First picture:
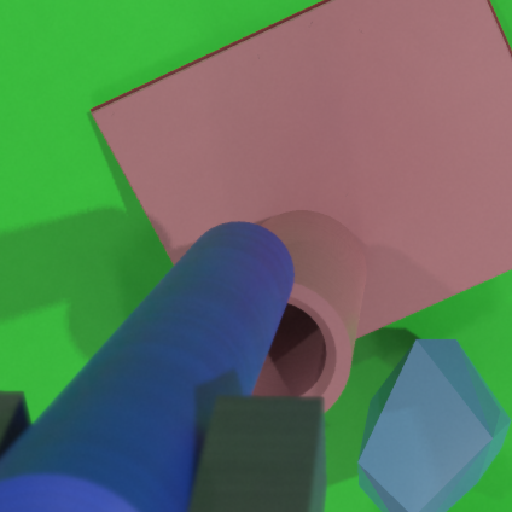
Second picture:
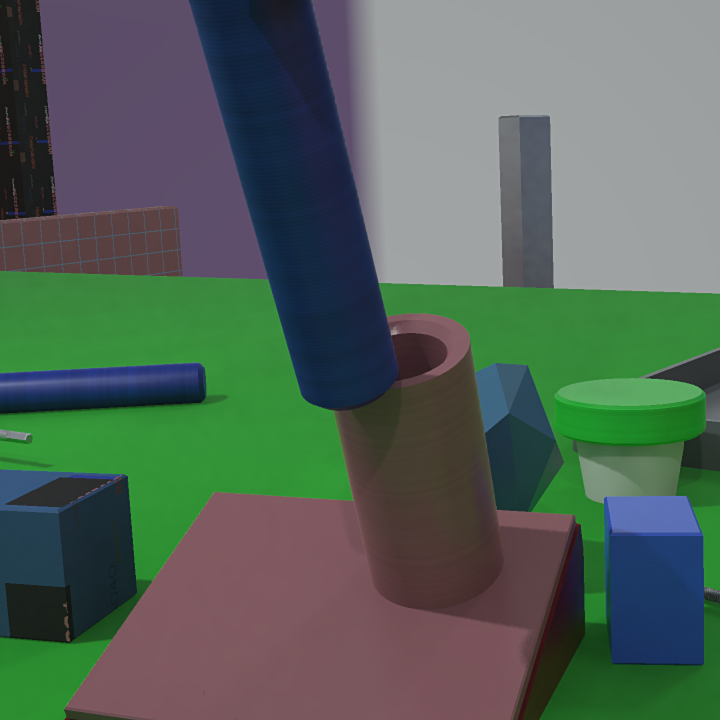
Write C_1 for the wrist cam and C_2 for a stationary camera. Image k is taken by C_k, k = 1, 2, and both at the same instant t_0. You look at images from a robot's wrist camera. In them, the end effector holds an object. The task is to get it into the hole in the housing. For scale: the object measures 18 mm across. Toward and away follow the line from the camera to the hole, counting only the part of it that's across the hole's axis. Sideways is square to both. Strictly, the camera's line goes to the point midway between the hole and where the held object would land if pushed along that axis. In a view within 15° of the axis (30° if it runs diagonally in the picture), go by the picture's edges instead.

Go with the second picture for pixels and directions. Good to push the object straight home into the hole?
Not yet. Swing the object's back end 2° to the right, pivoting on its leading end. Move the object 9.3 mm to the right and 13.4 mm away from the viewer. Then guide it straight in.
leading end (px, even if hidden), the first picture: [241, 271]
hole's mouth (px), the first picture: [270, 356]
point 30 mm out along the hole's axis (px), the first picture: [240, 431]
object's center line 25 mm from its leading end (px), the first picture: [215, 314]
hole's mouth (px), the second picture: [395, 349]
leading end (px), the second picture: [351, 388]
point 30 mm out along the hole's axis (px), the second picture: [368, 203]
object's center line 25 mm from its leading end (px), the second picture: [319, 265]
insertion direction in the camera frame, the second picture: [0.18, 0.86, 0.49]
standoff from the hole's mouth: 1.4 mm
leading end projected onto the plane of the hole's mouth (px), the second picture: [353, 395]
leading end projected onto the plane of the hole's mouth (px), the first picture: [243, 268]
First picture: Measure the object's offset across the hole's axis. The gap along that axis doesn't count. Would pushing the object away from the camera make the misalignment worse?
No
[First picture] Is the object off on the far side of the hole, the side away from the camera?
No
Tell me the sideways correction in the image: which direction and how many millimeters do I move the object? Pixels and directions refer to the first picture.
Right, 10.6 mm
